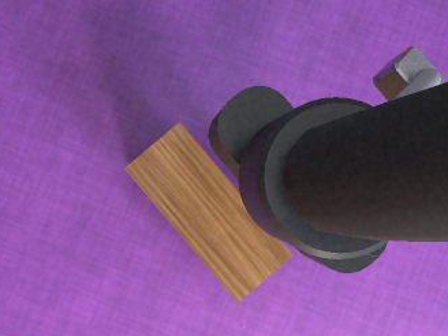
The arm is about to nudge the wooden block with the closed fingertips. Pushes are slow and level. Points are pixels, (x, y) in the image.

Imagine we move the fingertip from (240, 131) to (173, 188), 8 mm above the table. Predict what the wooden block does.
It slides, and turns counterclockwise by about 25° (seen from above).
